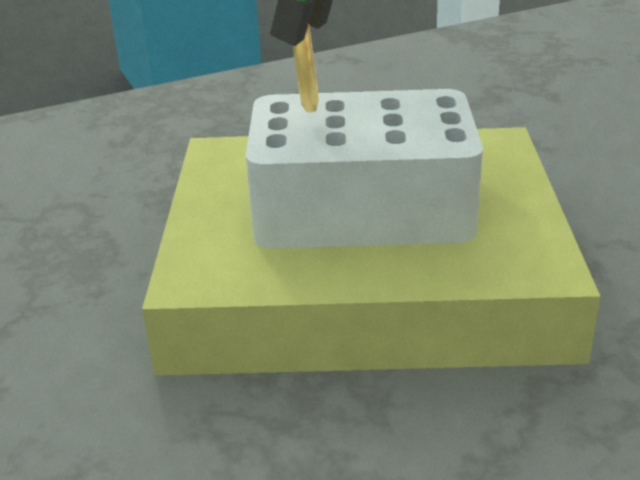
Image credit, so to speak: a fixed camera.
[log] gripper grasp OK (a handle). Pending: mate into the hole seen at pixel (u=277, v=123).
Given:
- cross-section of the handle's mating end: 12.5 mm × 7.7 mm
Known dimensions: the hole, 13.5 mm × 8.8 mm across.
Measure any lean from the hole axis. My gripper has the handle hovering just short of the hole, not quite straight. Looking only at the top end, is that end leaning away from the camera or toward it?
Away from the camera.
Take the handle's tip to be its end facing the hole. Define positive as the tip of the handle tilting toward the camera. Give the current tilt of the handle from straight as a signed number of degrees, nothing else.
9
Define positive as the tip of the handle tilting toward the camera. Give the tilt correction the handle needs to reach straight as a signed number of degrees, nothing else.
-9
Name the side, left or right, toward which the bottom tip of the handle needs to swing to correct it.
left
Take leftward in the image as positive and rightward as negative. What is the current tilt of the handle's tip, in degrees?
-5°
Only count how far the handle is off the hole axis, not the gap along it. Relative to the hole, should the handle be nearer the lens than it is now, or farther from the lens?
Farther
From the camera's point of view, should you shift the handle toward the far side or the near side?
The far side
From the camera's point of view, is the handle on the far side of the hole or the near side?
The near side
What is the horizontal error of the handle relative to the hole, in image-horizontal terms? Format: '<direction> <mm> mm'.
right 15.0 mm
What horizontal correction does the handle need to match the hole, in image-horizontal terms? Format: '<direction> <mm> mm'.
left 15.0 mm
